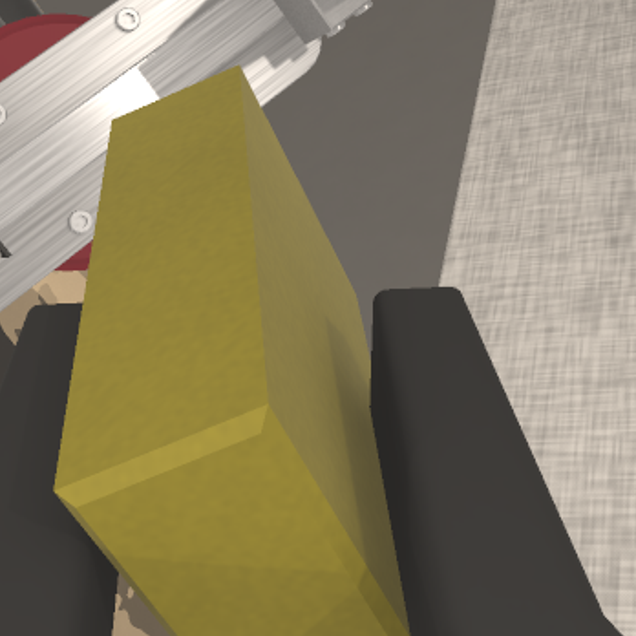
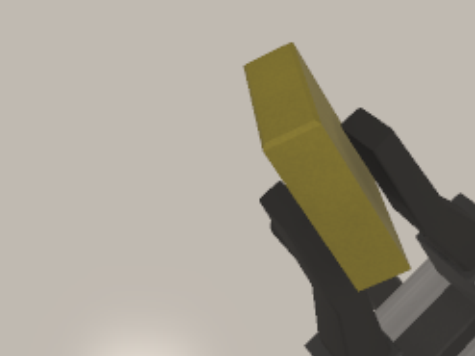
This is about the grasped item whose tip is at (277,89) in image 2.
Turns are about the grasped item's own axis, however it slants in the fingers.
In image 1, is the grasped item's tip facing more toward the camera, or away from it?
Away
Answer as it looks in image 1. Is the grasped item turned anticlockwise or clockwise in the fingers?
Anticlockwise
